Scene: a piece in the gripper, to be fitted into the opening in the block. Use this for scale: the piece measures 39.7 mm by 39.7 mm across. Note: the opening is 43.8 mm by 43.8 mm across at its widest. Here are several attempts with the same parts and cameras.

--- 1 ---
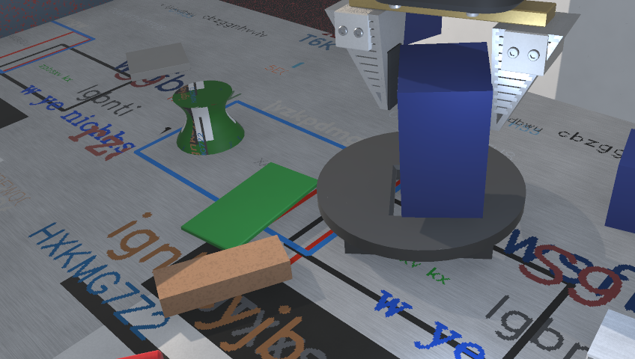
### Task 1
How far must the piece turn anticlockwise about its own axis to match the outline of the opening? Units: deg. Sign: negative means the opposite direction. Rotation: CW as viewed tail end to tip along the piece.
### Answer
0
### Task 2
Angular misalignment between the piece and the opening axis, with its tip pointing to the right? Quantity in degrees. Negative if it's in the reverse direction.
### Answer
1
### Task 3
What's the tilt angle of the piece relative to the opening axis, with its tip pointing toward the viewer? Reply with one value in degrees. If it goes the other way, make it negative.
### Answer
-7
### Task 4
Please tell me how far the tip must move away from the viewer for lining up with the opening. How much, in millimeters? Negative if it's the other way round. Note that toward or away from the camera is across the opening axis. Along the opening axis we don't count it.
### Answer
12
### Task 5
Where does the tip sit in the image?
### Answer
(441, 190)

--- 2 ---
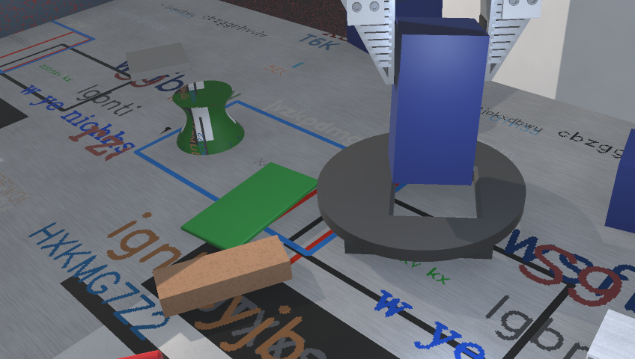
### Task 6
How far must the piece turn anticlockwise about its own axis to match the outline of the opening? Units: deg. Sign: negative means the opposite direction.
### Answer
-6
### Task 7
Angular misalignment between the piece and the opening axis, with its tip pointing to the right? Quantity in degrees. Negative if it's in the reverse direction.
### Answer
-3
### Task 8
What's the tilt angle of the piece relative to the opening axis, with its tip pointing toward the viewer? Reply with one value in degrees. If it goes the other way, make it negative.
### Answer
10
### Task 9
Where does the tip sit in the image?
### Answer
(427, 168)

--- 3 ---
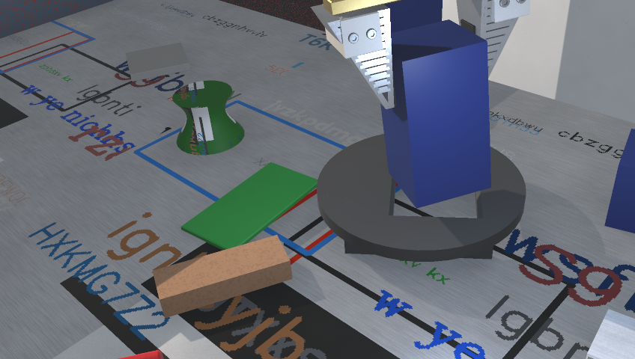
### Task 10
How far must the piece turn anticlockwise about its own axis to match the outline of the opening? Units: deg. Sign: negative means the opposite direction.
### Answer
-23
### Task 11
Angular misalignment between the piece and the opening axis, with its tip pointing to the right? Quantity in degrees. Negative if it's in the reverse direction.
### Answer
6
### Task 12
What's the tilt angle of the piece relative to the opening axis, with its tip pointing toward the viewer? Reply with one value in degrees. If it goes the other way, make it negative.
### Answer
4
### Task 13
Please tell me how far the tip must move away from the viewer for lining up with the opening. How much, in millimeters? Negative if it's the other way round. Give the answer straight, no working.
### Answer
12
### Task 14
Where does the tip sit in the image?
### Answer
(437, 179)

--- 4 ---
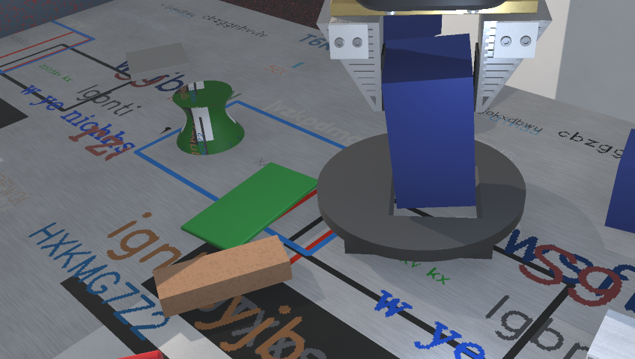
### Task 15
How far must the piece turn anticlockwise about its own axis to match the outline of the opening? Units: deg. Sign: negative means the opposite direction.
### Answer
0
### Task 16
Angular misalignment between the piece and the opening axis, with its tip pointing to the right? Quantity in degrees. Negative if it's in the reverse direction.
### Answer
5
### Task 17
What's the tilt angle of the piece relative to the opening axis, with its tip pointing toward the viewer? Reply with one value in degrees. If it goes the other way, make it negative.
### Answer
-6
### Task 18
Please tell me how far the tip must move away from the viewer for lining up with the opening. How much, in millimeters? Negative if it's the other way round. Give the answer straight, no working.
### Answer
3
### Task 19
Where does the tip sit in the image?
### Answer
(435, 182)
